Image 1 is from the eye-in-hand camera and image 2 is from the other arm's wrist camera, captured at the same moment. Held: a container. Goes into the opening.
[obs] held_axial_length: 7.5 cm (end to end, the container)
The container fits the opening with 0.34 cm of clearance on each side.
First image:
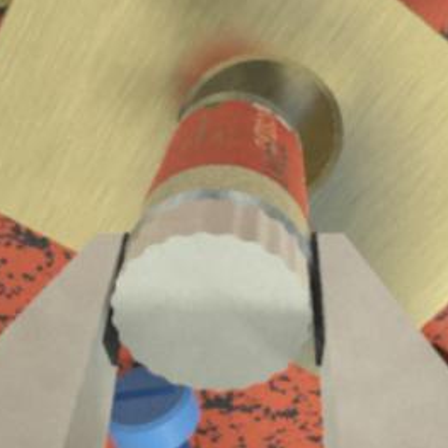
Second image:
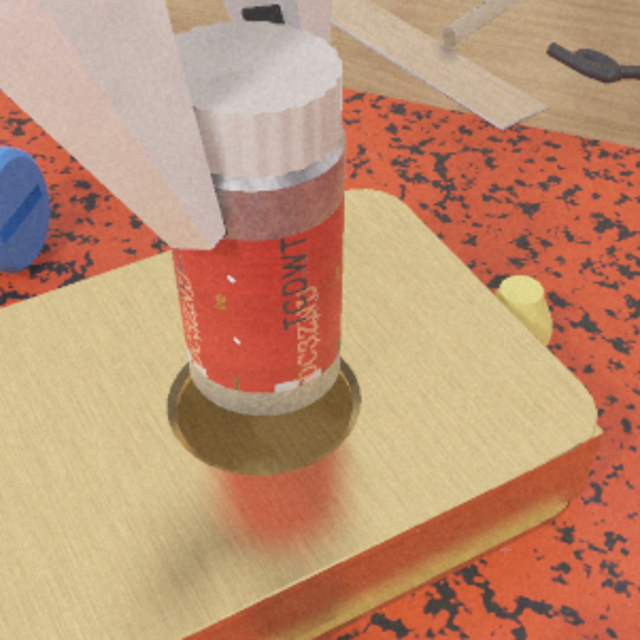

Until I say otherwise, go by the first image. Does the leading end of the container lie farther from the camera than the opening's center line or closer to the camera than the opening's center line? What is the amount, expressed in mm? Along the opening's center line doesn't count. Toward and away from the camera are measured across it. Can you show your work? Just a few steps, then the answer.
The first image: leading end at [236, 154], opening at [260, 139]
The second image: leading end at [265, 367], opening at [264, 399]
Let g be the gap along the axis, d the offset away from the first image's camera, and s the offset to the right in the first image
s ≈ -6.7 mm
In the first image it looks 3.7 mm out along the axis: 0.36 g + 0.93 d + 0.05 s = 3.7
In the second image it looks 7.8 mm out along the axis: 0.68 g + 0.4 d - 0.62 s = 7.8
Solving: g = 3.6 mm, d = 2.9 mm
Answer: farther, 2.9 mm
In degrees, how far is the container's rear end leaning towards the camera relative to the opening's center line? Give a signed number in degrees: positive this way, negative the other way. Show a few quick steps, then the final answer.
If it were straight, the container would be seen about 23° from end-on
It's seen about 23° from end-on
Its rear end leans 23 - 23 = 0°
Answer: 0
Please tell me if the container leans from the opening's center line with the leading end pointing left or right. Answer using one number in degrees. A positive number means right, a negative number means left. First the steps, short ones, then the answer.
Leading end at [236, 154]
50 mm back along its center line: [222, 245]
If it were straight, that would be at [234, 247]
The difference has a component of 11.2 px left
At about 4.76 px/mm, that's 11.2 / 4.76 = 2.4 mm
Its rear end leans asin(2.4 / 50) = 3° that way, so its leading end points right
Answer: 3
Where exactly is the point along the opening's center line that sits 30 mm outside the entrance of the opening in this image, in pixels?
[263, 185]
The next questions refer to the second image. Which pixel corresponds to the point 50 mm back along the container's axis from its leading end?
[254, 186]
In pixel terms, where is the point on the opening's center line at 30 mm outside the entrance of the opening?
[253, 306]
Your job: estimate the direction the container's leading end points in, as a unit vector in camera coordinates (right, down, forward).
[-0.04, 0.61, 0.79]
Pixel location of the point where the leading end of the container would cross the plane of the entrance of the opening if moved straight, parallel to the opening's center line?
[266, 377]
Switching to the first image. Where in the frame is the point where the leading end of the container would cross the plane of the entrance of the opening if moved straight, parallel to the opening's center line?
[236, 149]
